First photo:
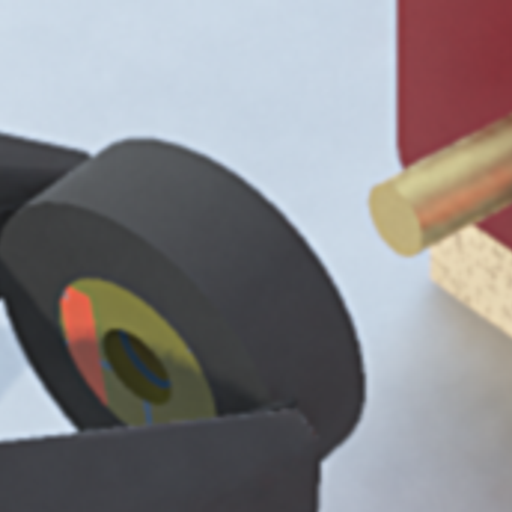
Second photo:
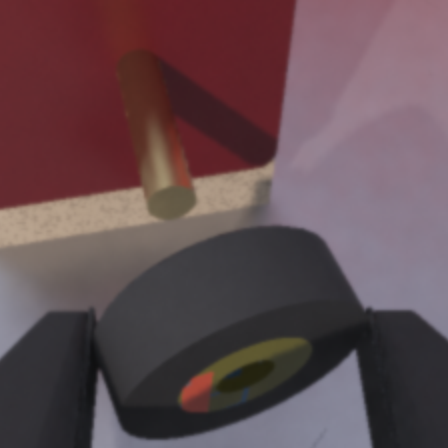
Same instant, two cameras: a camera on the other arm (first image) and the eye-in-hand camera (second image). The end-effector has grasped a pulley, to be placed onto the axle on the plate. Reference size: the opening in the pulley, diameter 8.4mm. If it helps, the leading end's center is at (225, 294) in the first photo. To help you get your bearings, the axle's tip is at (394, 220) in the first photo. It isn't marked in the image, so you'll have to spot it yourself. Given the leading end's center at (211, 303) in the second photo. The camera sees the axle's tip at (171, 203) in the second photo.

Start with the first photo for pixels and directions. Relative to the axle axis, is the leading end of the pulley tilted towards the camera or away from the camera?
Away

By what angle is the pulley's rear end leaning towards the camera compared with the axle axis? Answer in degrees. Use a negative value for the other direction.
4

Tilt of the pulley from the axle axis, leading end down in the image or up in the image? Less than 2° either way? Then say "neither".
Up

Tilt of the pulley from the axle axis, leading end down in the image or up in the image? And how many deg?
Up, 10°

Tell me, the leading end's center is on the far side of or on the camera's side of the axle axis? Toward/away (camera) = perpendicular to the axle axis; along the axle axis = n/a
Camera's side

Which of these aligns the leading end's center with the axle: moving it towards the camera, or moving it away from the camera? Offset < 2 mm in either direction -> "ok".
Away

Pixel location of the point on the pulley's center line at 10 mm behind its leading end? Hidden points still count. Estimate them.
(150, 355)

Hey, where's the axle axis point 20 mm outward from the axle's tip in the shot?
(232, 306)

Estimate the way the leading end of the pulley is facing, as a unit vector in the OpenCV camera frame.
[0.61, -0.52, 0.60]

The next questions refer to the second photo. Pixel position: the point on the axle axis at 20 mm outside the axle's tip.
(197, 307)

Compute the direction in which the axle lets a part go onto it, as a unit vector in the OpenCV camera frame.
[-0.18, -0.81, 0.55]

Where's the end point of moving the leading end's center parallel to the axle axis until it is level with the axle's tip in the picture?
(181, 186)

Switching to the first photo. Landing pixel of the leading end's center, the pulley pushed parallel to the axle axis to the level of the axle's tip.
(404, 199)

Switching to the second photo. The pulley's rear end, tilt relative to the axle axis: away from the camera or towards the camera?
Away

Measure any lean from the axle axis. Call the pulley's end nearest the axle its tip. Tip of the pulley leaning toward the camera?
Yes
